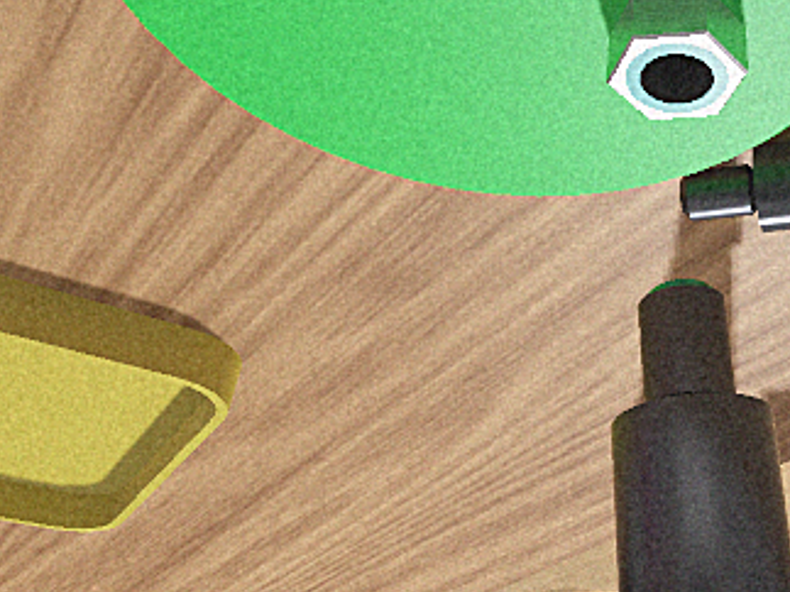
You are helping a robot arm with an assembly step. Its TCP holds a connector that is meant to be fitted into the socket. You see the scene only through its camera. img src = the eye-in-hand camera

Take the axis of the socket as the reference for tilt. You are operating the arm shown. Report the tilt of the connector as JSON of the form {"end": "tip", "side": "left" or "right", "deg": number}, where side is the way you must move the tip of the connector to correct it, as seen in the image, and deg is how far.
{"end": "tip", "side": "right", "deg": 5}

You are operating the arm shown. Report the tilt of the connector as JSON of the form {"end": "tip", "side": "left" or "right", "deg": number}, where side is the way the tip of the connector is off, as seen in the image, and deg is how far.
{"end": "tip", "side": "left", "deg": 5}

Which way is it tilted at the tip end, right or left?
left

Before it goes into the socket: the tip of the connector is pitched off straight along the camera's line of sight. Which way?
Toward the lens

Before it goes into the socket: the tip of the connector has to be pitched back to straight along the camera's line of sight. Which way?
Away from the lens

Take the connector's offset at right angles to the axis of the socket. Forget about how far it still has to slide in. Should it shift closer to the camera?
No
